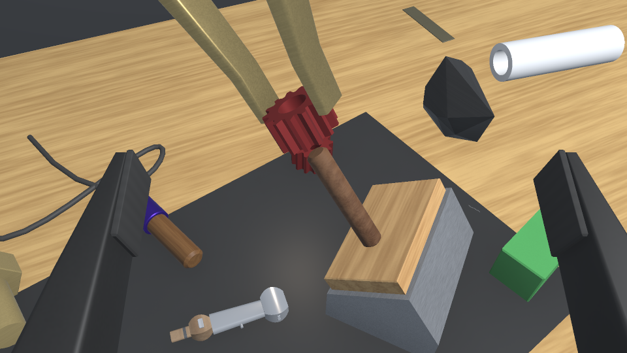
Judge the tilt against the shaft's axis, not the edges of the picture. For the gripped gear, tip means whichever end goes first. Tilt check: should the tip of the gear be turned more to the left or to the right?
right

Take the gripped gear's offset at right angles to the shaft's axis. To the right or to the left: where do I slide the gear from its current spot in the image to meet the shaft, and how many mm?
To the left, 2 mm

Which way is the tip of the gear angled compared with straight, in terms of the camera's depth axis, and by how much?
Away from the camera, 2°

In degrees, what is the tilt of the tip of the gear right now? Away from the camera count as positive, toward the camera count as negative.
+2°
